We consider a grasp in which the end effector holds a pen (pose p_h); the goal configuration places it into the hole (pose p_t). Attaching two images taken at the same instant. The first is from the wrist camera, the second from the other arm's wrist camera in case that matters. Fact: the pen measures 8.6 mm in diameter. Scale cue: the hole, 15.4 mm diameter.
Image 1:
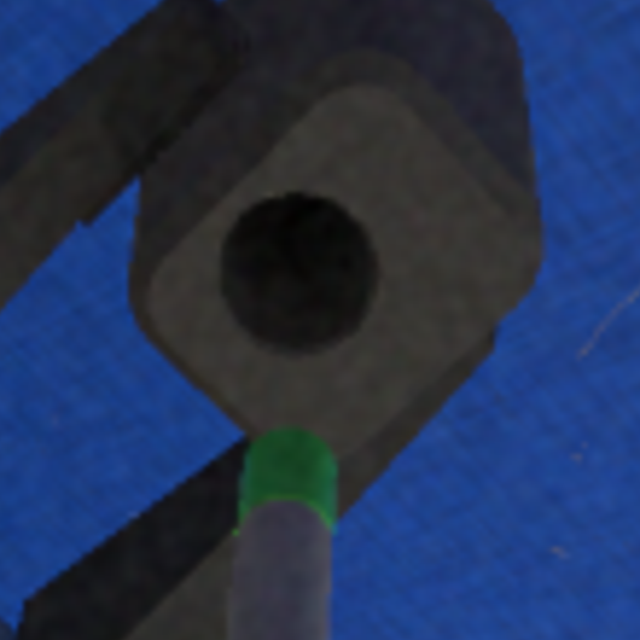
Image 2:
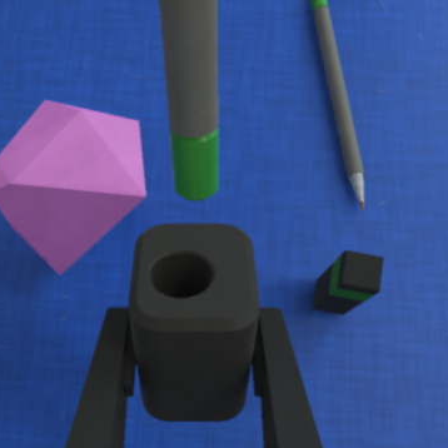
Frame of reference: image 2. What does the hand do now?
Tilt the pen's back end 2° right, pivoting on its leading end. Move the pen 4 mm left and 4 mm to the far side. Then guide it straight in.
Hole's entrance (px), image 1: [295, 275]
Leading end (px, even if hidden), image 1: [290, 466]
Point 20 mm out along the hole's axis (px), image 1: [293, 376]
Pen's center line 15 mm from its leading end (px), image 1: [283, 550]
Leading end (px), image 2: [196, 190]
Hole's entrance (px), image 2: [181, 273]
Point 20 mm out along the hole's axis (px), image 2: [179, 206]
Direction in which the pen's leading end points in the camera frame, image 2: [0.04, 0.67, 0.74]
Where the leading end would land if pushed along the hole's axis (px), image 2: [196, 284]
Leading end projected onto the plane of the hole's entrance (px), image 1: [293, 326]
